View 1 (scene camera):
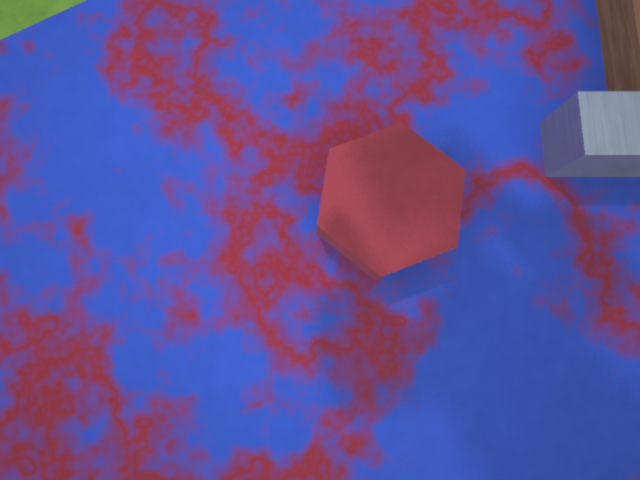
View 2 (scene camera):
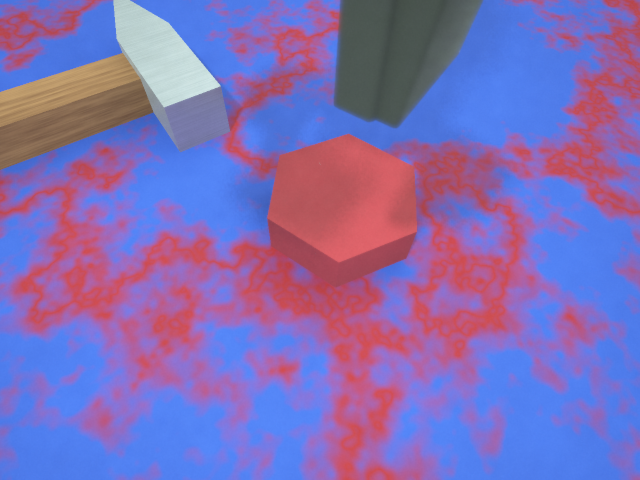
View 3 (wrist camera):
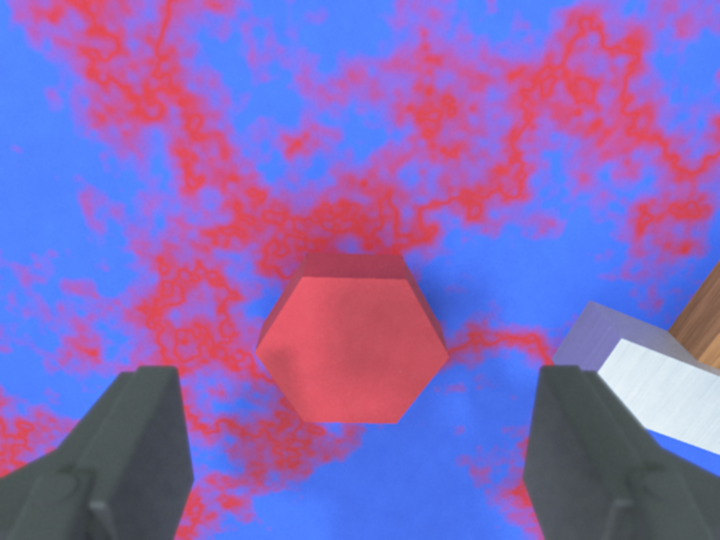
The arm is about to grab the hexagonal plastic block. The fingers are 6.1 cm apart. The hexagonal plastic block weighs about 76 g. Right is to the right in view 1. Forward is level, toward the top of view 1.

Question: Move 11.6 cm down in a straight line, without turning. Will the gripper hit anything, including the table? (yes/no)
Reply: no
